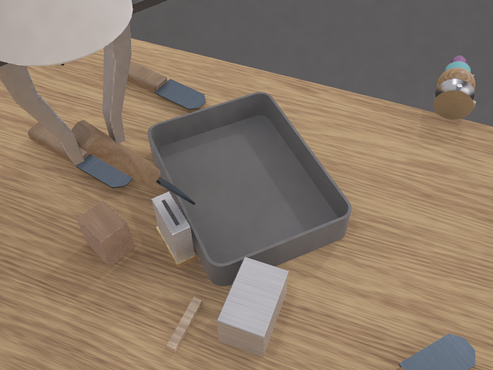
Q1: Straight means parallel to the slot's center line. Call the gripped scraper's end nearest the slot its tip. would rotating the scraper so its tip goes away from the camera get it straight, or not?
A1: no
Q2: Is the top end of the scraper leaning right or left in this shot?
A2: Left.
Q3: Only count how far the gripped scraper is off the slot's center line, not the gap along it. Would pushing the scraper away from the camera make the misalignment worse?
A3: Yes
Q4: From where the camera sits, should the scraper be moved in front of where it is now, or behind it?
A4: in front
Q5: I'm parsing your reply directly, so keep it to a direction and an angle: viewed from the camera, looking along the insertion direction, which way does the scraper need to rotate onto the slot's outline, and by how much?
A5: clockwise 15°
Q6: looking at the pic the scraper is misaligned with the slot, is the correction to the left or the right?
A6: to the left
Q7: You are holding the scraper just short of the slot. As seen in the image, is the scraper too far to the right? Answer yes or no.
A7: Yes
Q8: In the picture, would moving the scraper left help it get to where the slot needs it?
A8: Yes
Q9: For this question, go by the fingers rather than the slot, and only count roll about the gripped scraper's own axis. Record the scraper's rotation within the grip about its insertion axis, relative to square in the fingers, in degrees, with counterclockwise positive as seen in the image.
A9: +6°
